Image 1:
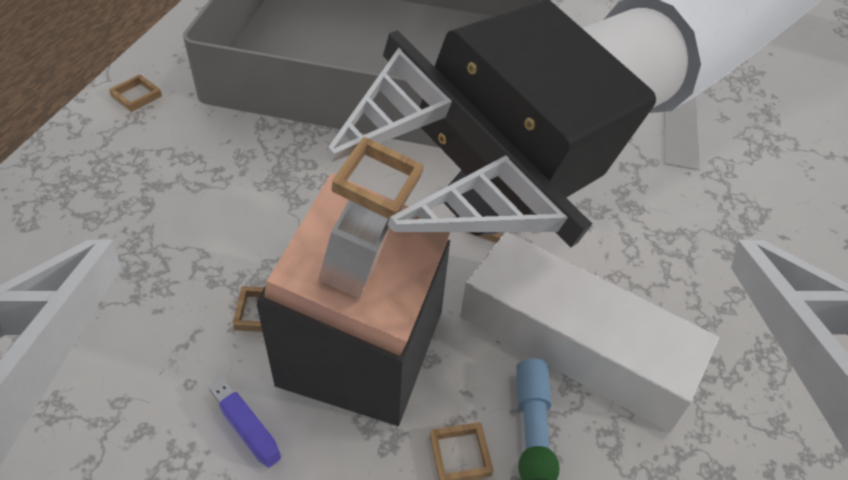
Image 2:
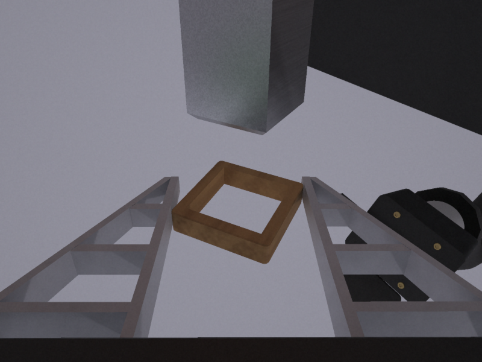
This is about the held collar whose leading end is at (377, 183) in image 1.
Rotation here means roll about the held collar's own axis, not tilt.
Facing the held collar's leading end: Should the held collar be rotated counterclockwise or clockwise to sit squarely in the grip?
counterclockwise
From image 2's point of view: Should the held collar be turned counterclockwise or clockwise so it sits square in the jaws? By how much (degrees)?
26 degrees counterclockwise
